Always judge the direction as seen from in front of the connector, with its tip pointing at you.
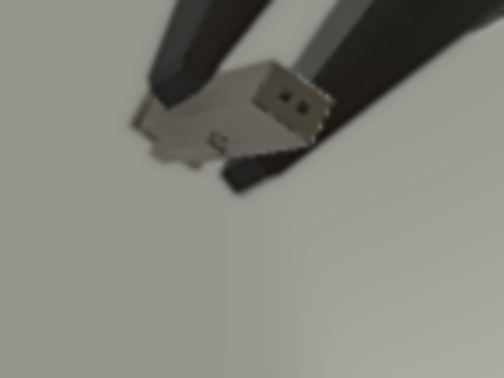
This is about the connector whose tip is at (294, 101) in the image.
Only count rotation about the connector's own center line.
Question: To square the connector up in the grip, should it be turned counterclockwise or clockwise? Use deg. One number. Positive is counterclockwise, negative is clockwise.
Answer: -16
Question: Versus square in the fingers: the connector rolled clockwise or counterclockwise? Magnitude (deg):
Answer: Counterclockwise, 16 deg
